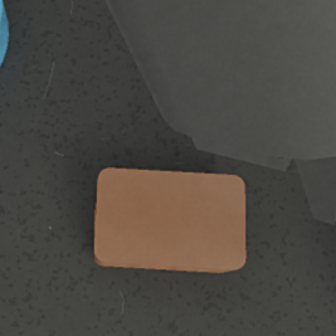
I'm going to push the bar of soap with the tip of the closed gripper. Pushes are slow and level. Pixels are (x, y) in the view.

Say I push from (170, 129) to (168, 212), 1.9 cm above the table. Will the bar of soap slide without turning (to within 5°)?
Yes
